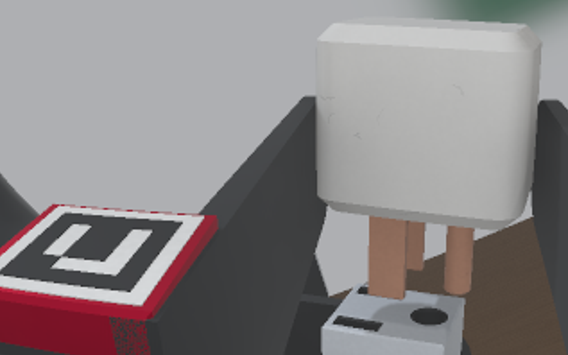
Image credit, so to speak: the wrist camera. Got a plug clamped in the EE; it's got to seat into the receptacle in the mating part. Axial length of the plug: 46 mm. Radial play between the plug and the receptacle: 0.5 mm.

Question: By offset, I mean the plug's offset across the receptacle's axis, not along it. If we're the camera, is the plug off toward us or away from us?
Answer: away from us
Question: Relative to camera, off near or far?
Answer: Far
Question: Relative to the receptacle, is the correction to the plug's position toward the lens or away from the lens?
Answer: Toward the lens
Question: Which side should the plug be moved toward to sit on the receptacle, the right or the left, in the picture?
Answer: left
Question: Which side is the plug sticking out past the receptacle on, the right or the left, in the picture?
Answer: right
